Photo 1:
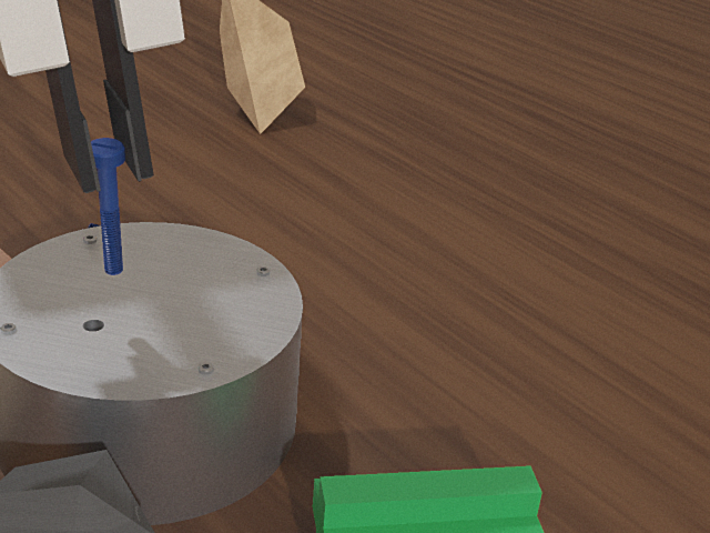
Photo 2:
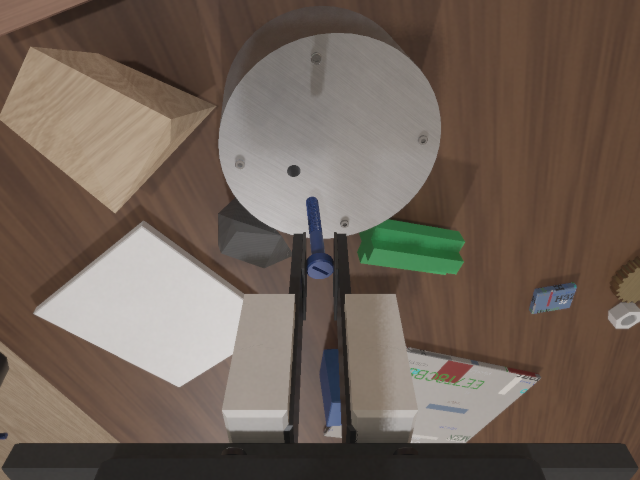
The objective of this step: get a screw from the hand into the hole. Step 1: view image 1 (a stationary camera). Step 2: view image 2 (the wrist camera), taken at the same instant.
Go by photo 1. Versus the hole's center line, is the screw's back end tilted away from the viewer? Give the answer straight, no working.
no
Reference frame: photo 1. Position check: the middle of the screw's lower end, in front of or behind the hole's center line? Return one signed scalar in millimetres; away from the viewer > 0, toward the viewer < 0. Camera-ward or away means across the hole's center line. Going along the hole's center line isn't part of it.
-2.0
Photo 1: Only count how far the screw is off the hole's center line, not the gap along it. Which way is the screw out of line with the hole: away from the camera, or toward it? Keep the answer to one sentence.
It is out of line toward the camera.
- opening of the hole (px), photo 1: [93, 325]
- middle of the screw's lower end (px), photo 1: [113, 270]
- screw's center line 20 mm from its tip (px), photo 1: [109, 207]
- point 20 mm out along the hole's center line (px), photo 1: [89, 263]
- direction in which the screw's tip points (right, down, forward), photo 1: [-0.07, 0.81, 0.58]
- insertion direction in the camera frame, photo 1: [-0.07, 0.85, 0.52]
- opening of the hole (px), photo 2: [293, 171]
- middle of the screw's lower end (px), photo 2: [311, 201]
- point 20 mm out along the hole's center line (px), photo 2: [297, 197]
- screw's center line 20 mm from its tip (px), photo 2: [316, 235]
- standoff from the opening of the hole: 18.7 mm
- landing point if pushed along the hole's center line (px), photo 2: [307, 176]
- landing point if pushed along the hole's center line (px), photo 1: [116, 328]
